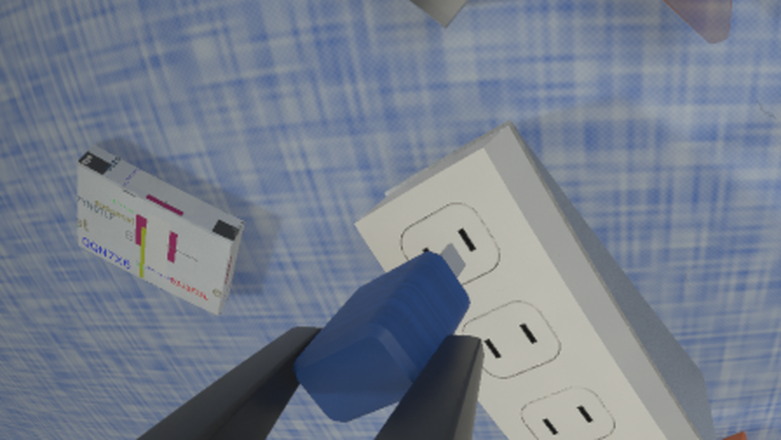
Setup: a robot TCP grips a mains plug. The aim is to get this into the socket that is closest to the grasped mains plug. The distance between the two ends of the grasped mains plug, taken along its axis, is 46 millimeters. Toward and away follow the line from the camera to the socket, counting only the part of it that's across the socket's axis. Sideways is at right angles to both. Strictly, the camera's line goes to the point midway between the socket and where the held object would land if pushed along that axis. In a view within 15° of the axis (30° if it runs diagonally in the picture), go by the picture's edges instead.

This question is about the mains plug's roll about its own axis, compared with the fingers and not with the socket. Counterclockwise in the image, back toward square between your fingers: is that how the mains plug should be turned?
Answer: No

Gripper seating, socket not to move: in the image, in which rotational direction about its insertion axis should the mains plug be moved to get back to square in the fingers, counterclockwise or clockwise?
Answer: Clockwise

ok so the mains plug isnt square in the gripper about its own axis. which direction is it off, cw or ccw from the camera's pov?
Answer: ccw

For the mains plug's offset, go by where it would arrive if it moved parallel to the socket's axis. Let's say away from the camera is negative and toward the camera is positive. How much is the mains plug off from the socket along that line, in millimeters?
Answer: +7.6 mm

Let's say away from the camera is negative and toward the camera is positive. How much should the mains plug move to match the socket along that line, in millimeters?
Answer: -7.6 mm

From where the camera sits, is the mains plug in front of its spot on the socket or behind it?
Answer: in front
